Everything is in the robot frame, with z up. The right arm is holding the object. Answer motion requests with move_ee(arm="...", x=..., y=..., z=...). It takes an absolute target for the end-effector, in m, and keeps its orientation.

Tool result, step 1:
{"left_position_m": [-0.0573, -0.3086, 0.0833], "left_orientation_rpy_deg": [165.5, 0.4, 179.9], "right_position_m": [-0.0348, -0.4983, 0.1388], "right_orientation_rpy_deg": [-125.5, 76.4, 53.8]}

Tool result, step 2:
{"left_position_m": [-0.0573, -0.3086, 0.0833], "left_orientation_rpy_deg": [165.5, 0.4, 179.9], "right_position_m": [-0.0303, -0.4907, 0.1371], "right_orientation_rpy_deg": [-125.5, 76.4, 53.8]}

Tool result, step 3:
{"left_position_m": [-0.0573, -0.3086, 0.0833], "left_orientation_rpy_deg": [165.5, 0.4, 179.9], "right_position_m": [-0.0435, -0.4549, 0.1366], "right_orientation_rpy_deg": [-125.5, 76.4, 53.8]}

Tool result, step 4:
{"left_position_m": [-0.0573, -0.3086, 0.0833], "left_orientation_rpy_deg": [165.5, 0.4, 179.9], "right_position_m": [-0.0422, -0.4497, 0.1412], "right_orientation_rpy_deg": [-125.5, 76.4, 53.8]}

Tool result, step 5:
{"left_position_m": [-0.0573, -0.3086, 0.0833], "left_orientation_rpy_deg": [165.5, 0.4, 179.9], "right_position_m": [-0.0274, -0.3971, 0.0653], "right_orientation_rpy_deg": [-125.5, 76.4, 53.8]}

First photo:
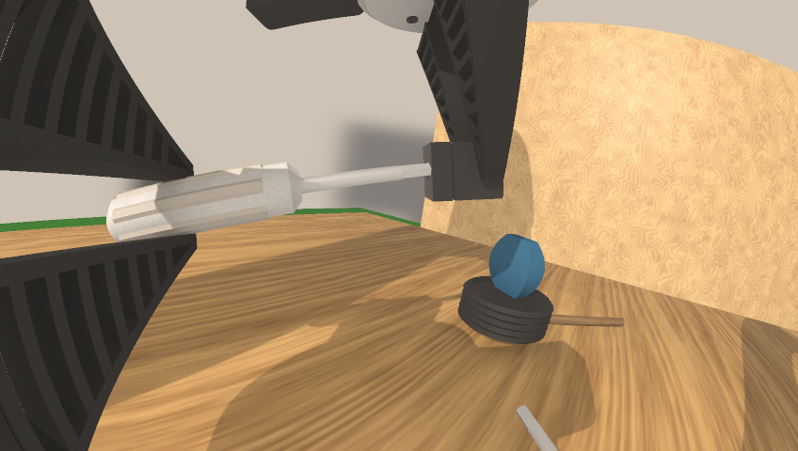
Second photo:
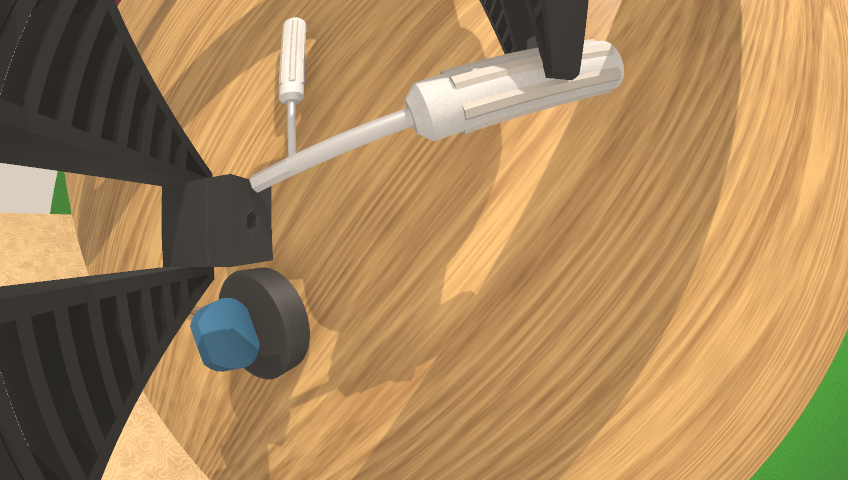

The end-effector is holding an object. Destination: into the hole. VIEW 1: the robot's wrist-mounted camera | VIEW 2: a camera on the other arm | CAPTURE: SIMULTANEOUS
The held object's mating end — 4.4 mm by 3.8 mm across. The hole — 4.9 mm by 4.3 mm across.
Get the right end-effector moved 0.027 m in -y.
move_ee(arm="right", x=-0.0274, y=-0.4241, z=0.0653)
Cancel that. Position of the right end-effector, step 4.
[-0.0422, -0.4497, 0.1412]
